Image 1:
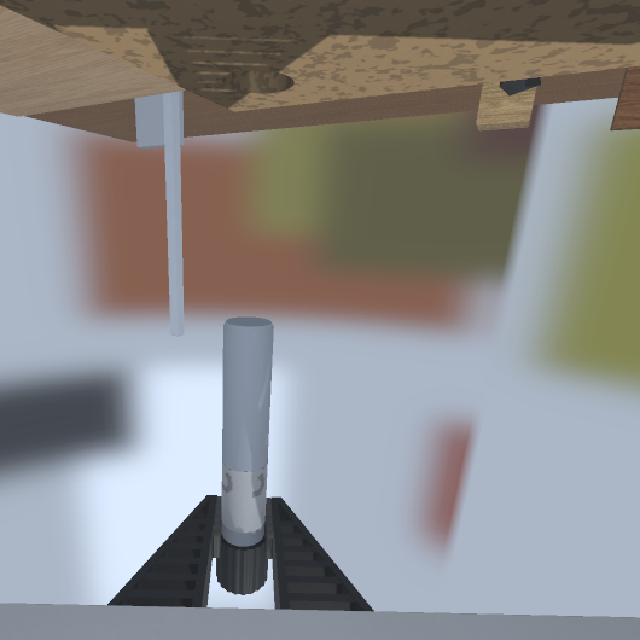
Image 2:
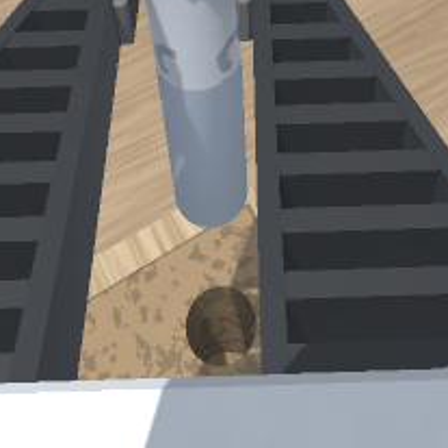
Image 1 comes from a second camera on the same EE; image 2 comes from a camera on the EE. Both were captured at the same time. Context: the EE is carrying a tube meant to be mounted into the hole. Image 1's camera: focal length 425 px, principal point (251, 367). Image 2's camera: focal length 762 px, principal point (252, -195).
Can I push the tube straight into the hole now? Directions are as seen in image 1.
Yes. It's lined up and straight, so slide it straight in.
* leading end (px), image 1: (248, 321)
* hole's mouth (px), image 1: (258, 82)
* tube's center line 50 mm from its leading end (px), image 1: (243, 521)
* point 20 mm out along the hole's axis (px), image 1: (254, 204)
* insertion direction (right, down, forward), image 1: [0.03, -0.95, -0.32]
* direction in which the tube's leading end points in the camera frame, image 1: [0.03, -0.95, -0.32]
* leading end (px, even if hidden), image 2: (211, 194)
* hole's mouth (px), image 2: (221, 324)
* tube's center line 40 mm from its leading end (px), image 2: (193, 11)
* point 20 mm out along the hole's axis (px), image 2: (215, 271)
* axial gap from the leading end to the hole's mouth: 43 mm
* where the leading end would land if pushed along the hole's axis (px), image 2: (224, 321)
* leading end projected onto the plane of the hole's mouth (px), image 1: (255, 83)
